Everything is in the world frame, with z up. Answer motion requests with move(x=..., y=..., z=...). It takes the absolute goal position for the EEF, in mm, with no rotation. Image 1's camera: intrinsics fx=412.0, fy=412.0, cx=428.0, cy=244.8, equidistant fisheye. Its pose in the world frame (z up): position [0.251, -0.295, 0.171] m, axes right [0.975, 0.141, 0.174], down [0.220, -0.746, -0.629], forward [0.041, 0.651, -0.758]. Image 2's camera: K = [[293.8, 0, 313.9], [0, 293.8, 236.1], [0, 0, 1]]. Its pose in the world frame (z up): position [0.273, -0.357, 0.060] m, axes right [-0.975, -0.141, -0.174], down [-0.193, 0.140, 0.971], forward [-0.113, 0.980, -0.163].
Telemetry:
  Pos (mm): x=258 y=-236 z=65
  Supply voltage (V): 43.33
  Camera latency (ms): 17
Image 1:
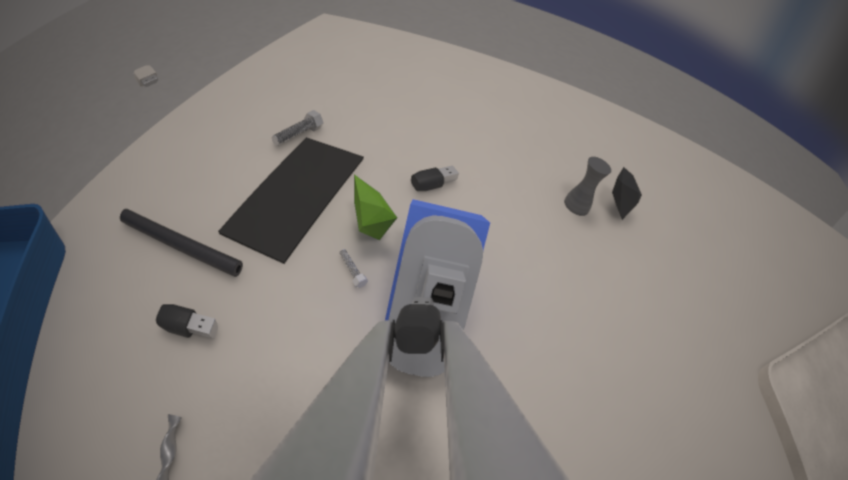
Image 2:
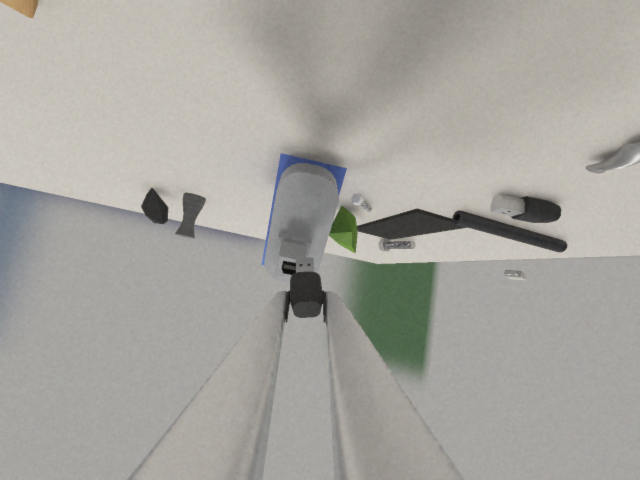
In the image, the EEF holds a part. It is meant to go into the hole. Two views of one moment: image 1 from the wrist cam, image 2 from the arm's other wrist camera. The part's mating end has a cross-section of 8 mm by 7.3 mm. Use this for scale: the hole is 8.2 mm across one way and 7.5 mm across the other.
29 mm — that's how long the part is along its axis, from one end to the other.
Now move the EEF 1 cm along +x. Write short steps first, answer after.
Now at x=258 y=-236 z=65
Move by x=10 y=0 z=0
x: 258 + 10 = 268
y: -236 + 0 = -236
z: 65 + 0 = 65
Answer: move(x=268, y=-236, z=65)
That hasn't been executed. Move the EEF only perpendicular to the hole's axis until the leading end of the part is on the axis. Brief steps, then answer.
Now at x=258 y=-236 z=65
Move by x=6 y=4 z=4
x: 258 + 6 = 264
y: -236 + 4 = -232
z: 65 + 4 = 69
Answer: move(x=264, y=-232, z=69)
